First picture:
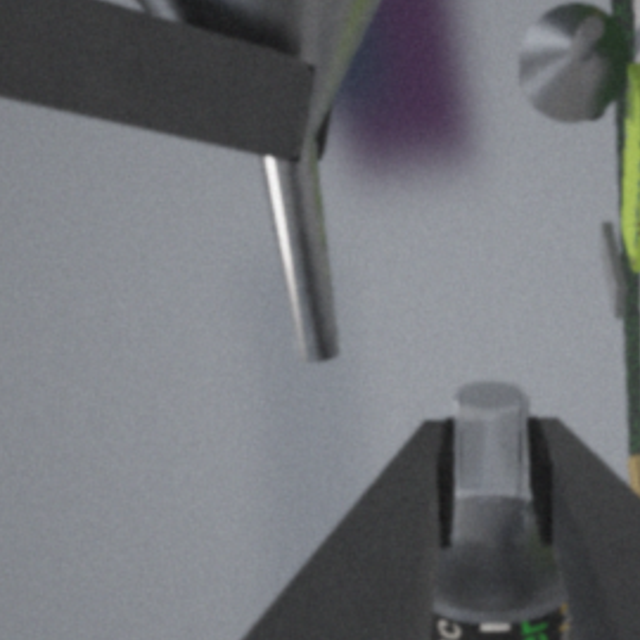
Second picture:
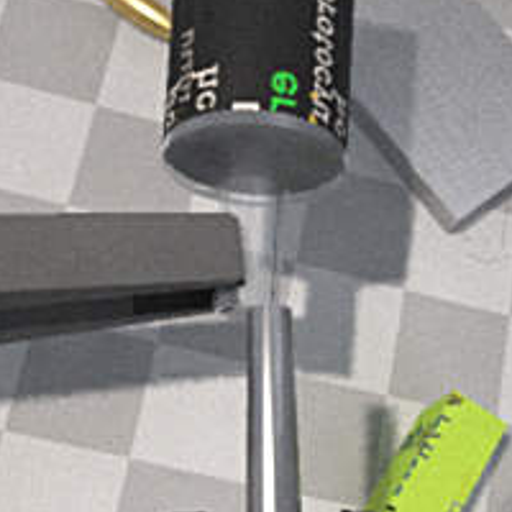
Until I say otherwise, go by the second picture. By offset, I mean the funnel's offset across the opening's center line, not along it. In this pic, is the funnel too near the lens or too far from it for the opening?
Too near
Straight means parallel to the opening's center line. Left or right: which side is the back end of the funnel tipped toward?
Right
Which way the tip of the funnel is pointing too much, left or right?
It points too much to the left.
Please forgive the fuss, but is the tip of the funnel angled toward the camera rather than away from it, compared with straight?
No
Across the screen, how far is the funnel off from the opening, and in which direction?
5.1 mm to the right
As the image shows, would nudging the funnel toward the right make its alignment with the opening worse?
Yes
